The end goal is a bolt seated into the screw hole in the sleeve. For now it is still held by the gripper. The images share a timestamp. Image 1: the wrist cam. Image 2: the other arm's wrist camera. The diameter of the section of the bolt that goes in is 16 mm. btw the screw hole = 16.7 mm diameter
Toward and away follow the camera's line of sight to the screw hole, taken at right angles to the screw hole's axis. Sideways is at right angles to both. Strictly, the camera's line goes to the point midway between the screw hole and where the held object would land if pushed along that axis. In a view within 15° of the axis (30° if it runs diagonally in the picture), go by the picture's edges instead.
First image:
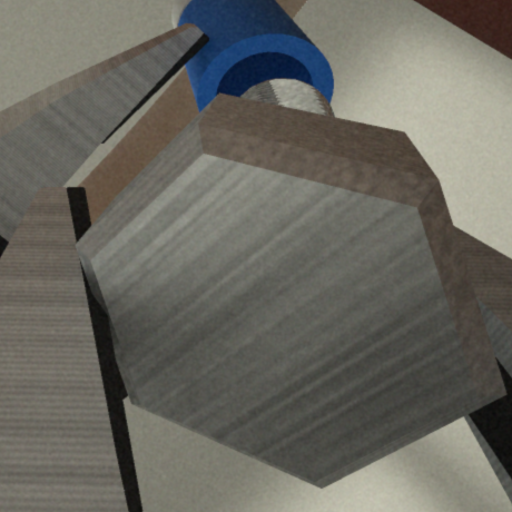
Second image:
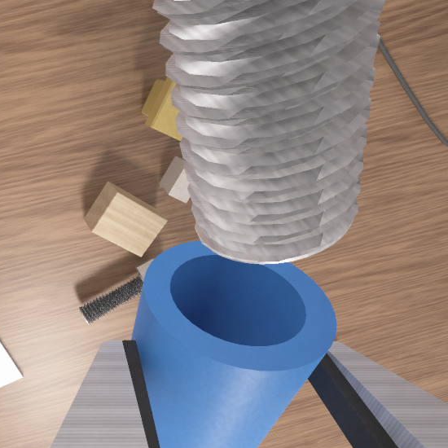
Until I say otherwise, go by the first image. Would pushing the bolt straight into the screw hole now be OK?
Not yet. Swing the bolt's back end 6.5 degrees right and 20.8 degrees farther from the camera, pivoting on its tip. Then slide it straight in.
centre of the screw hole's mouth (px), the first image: (263, 94)
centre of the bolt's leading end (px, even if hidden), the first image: (281, 122)
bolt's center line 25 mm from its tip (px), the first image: (277, 162)
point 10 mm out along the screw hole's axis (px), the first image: (277, 118)
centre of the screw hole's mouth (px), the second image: (236, 295)
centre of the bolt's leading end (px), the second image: (269, 217)
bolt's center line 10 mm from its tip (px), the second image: (266, 134)
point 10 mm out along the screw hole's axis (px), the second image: (263, 231)
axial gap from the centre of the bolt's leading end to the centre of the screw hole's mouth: 11.7 mm
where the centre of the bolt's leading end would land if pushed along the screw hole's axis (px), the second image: (236, 294)
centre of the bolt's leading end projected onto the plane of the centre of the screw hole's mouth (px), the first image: (265, 93)
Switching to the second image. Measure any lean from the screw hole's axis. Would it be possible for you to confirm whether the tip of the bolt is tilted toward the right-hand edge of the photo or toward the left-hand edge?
It is tilted toward the right-hand edge.
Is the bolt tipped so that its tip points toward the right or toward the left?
Its tip points toward the right.
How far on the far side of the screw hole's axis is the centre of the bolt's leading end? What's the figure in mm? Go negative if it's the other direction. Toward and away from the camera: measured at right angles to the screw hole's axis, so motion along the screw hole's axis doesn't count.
+0.3
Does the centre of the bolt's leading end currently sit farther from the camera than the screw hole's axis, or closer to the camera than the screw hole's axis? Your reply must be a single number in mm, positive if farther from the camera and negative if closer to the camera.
+0.3
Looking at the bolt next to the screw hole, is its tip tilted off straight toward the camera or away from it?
Its tip is tilted off away from the camera.
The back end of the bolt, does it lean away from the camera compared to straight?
No
